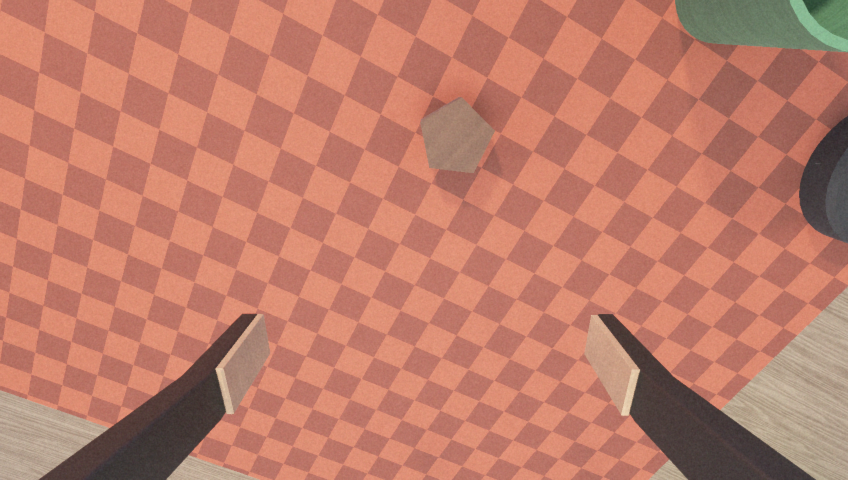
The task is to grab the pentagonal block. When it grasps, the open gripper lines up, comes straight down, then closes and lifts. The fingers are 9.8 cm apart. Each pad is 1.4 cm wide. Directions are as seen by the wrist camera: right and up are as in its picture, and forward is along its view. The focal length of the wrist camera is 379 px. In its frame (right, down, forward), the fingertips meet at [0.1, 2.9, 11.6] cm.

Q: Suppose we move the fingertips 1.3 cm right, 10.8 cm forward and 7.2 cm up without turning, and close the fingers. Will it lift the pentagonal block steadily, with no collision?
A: Yes.

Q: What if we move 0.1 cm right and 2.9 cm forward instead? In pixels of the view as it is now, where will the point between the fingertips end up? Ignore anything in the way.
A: [429, 314]

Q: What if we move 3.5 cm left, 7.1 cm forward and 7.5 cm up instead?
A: [355, 146]
